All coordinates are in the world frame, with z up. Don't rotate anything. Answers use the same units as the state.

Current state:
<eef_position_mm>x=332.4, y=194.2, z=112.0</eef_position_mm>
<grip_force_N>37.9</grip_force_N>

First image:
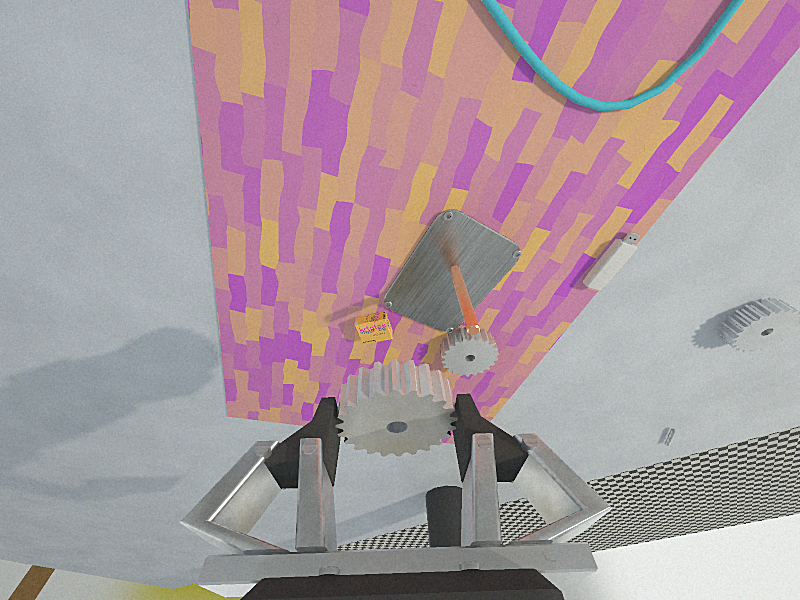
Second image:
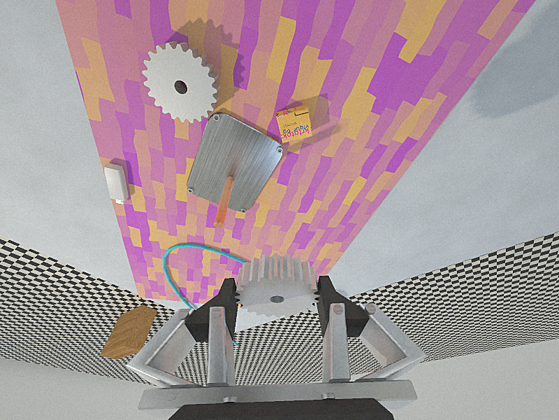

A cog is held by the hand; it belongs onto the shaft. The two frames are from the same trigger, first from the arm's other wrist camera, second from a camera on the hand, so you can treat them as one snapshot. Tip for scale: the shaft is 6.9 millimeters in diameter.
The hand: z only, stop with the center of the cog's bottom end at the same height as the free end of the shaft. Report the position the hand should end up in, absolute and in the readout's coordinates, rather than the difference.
x=332.4, y=194.2, z=70.7

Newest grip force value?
37.9 N
